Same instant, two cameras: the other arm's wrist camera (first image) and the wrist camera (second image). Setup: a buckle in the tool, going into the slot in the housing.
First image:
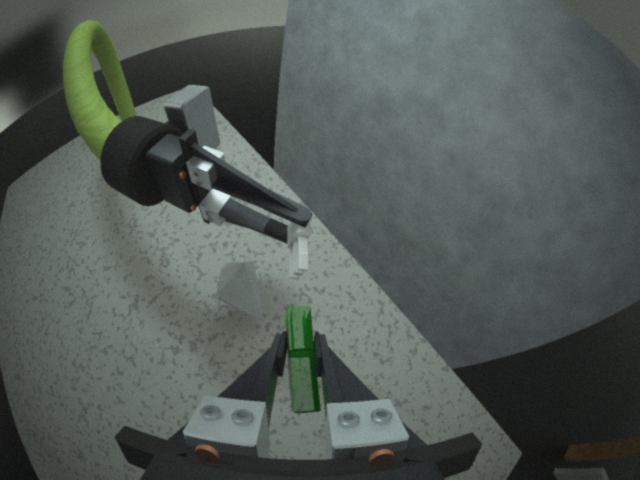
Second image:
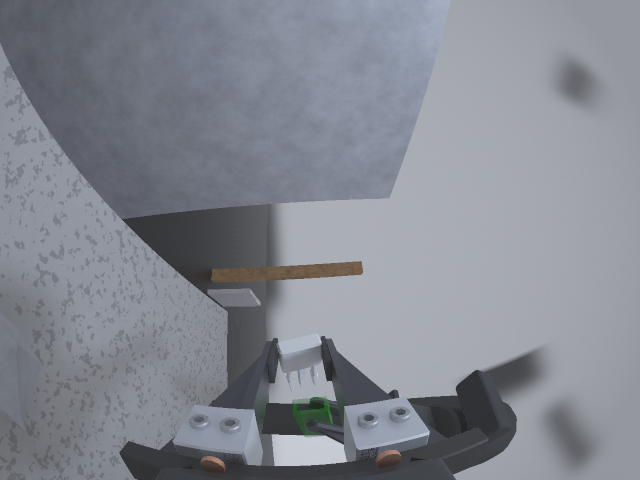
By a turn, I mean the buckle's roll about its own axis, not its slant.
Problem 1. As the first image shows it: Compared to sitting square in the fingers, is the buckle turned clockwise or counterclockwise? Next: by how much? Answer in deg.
15° clockwise

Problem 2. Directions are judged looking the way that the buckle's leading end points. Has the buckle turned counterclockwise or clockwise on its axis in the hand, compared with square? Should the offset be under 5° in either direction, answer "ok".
Counterclockwise
